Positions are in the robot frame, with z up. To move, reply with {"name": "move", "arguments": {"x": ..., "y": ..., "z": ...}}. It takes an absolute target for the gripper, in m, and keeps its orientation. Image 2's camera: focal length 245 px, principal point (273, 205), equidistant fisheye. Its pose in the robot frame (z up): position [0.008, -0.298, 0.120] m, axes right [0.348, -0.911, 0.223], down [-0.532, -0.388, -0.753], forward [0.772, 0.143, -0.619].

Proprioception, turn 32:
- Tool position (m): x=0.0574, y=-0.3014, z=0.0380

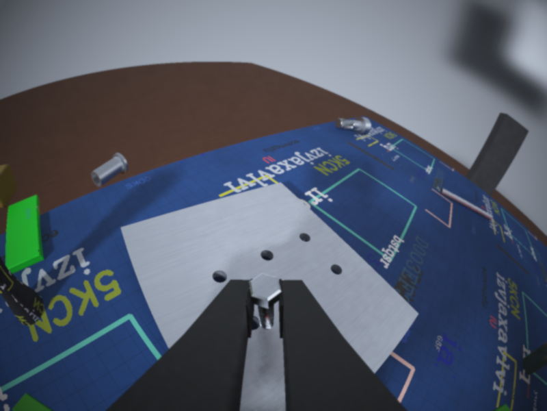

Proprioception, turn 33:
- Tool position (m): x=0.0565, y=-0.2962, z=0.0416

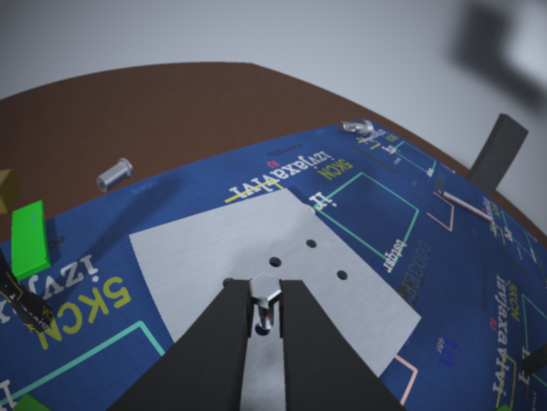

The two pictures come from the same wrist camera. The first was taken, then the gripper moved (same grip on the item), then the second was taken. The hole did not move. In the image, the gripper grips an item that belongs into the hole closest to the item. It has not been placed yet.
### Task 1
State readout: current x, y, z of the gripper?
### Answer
x=0.0565, y=-0.2962, z=0.0416

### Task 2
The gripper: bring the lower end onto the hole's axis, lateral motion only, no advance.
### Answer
{"name": "move", "arguments": {"x": 0.0570, "y": -0.2957, "z": 0.0416}}

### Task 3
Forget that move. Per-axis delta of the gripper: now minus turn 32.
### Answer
x=-0.0009, y=0.0052, z=0.0036
